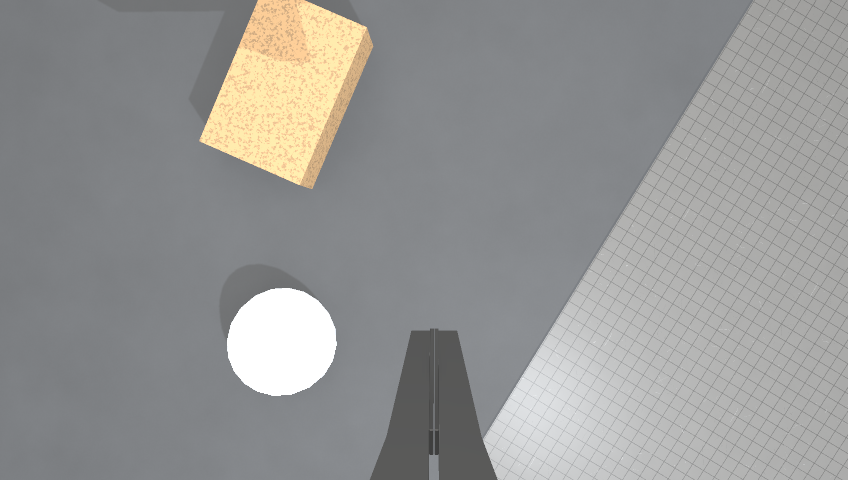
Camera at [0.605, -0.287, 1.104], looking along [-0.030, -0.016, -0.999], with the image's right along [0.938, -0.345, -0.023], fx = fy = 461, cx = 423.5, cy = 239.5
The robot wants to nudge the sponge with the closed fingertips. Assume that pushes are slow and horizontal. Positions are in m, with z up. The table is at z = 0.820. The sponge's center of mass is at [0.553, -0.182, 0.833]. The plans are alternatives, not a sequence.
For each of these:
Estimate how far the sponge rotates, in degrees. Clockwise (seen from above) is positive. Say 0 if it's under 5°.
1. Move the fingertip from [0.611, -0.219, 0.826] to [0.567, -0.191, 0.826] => 0
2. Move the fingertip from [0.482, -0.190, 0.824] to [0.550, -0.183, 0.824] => -10
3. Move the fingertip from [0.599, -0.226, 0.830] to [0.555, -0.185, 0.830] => 0
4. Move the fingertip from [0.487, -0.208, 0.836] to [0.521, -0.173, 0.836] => 20
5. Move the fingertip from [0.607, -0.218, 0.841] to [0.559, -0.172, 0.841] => -22
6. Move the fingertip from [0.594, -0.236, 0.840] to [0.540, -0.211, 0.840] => 25
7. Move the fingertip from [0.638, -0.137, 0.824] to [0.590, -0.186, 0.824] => 34
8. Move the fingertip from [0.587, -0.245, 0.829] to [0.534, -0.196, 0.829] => 33
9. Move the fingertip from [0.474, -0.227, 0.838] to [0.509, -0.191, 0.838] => 7
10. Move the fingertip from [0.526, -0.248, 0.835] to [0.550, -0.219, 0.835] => -12
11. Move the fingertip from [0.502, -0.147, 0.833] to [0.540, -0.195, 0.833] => -38
